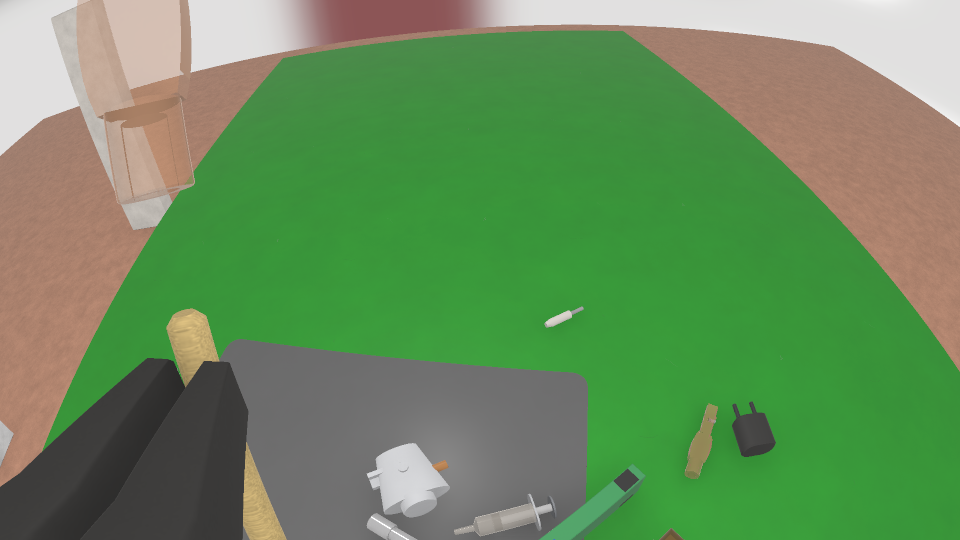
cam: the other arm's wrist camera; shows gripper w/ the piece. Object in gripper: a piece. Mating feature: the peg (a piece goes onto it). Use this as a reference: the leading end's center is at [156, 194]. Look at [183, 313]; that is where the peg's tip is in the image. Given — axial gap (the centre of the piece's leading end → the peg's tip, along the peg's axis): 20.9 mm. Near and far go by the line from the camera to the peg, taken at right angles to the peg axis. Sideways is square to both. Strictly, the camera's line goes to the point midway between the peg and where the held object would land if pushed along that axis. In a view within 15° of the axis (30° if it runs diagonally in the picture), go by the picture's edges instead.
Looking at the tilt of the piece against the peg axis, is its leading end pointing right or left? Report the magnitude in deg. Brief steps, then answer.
Leading end at [156, 194]
30 mm back along its center line: [133, 19]
If it were straight, that would be at [136, 11]
The difference has a component of 2.8 px left
At about 5.91 px/mm, that's 2.8 / 5.91 = 0.5 mm
Its tail end leans asin(0.5 / 30) = 1° that way, so its leading end points right
Answer: 1° right

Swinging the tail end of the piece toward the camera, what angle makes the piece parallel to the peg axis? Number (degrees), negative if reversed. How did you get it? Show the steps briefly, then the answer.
If it were straight, the piece would be seen about 88° from end-on
It's seen about 95° from end-on
Its tail end leans 95 - 88 = 7° away from the camera, so its leading end points toward the camera
Answer: 7

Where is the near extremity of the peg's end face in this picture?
[184, 316]

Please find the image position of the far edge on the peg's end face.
[183, 310]

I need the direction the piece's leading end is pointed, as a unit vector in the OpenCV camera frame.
[0.18, 0.96, 0.22]

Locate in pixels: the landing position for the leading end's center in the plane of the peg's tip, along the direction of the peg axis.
[185, 318]
